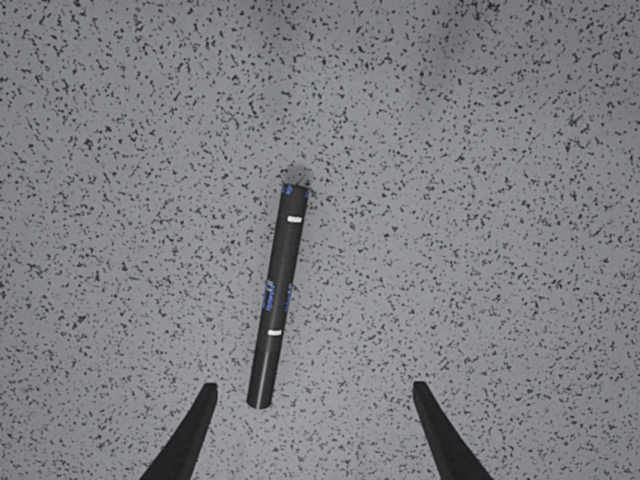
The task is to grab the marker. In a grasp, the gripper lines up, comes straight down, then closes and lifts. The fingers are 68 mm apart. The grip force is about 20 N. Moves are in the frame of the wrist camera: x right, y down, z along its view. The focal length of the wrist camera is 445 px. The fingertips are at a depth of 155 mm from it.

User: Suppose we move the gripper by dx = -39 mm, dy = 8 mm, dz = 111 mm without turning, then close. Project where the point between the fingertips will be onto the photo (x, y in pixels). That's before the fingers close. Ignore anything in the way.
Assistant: [251, 341]

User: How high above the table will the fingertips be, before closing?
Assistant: 16 mm

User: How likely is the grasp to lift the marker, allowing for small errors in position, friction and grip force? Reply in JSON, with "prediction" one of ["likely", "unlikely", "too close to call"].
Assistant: {"prediction": "unlikely"}

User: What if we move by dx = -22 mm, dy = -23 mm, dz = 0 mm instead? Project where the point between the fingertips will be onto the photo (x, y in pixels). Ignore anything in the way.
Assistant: [252, 323]

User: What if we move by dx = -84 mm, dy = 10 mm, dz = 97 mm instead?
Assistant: [168, 351]
